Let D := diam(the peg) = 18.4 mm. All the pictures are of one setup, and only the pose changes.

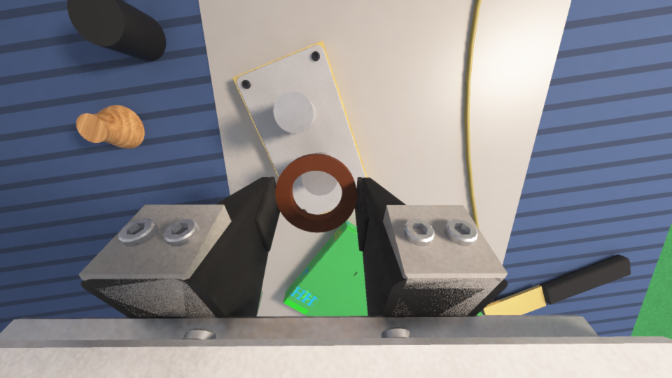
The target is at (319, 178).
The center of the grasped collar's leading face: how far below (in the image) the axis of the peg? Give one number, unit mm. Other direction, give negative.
-2.2
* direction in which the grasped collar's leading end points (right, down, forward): [-0.01, -0.30, 0.95]

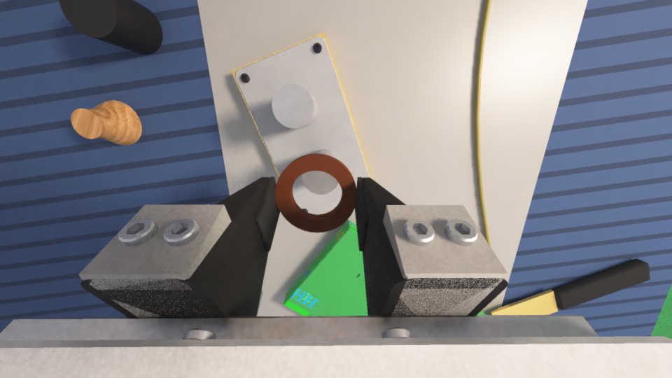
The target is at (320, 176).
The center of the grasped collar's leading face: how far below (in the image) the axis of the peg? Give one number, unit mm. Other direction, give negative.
0.0
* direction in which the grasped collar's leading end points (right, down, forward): [-0.01, -0.30, 0.95]

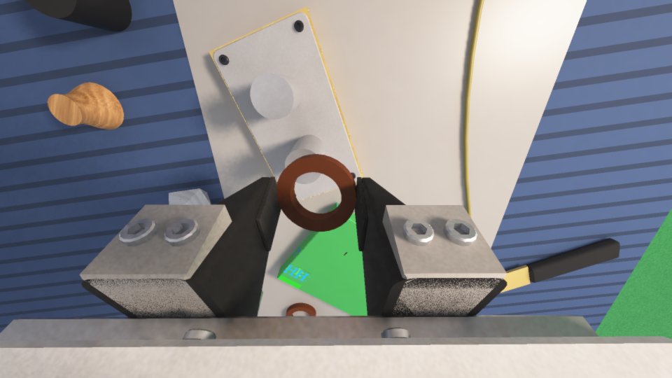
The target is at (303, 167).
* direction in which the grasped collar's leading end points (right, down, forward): [0.14, -0.38, 0.91]

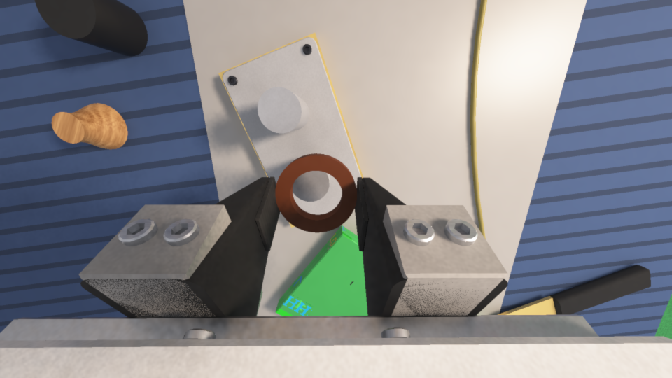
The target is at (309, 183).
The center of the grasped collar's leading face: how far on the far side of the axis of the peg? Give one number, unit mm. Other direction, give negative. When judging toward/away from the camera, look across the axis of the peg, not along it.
-3.2
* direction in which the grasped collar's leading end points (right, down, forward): [-0.01, -0.30, 0.95]

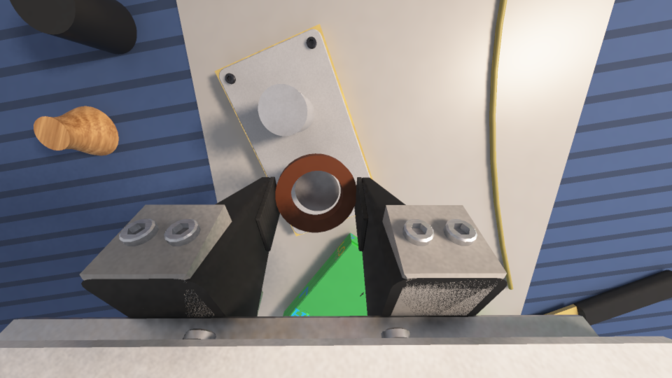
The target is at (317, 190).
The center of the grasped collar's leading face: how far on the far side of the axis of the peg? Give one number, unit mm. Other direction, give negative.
-2.1
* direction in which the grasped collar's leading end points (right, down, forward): [-0.16, -0.31, 0.94]

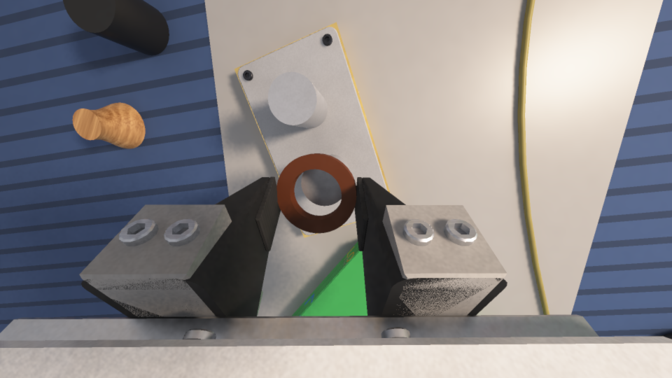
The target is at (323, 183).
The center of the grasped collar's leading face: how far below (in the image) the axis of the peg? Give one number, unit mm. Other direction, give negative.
2.3
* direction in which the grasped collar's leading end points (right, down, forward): [0.12, -0.21, 0.97]

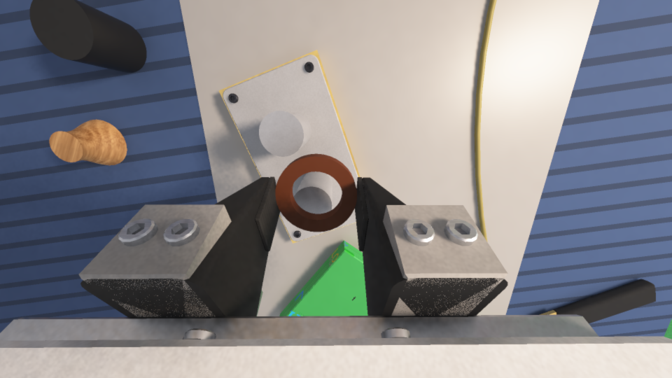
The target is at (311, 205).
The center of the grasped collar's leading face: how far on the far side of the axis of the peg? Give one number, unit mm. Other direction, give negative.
-11.8
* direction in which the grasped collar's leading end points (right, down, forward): [-0.01, -0.35, 0.94]

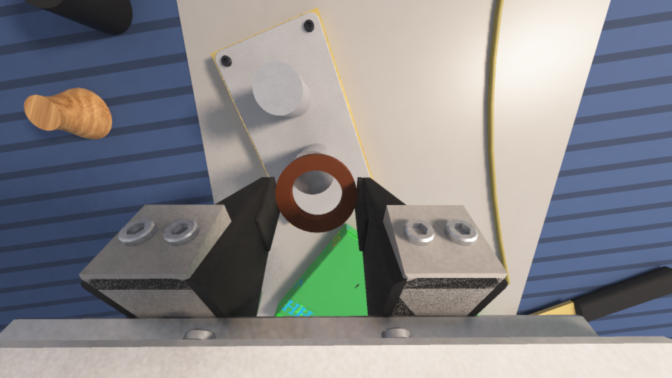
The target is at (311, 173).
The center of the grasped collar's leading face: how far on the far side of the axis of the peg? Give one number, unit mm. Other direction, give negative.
4.2
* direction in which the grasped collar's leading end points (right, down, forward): [-0.01, -0.29, 0.96]
